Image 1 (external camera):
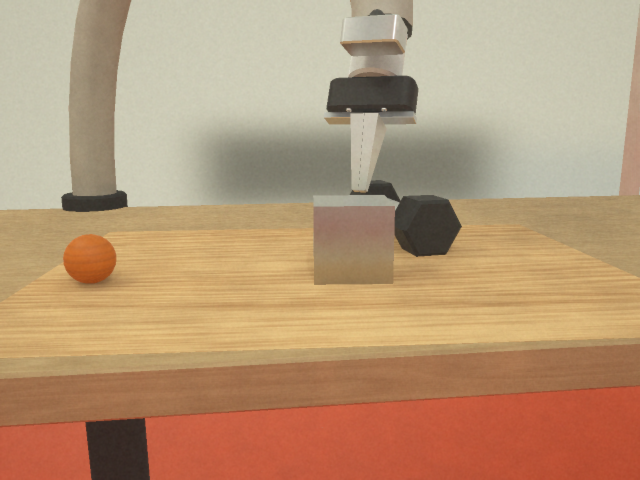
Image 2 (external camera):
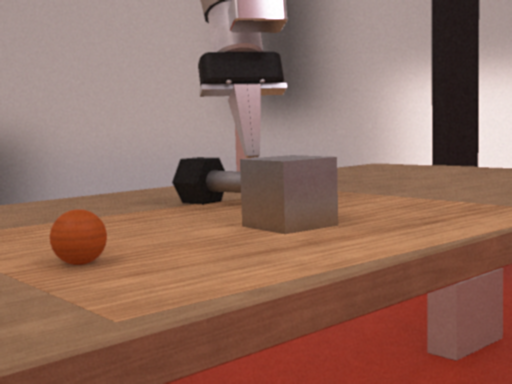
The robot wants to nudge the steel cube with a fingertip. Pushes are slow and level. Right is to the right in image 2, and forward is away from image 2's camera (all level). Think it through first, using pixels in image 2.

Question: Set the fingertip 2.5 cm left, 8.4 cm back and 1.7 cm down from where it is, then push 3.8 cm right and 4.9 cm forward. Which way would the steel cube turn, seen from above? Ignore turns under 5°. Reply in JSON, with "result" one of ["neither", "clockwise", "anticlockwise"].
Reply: Center of mass: [288, 192]
Path: [223, 183] to [267, 176]
Looking along the push, its line passes 3.1 cm left of the center of mass.
Pushing on the left turns it clockwise.
Answer: {"result": "clockwise"}
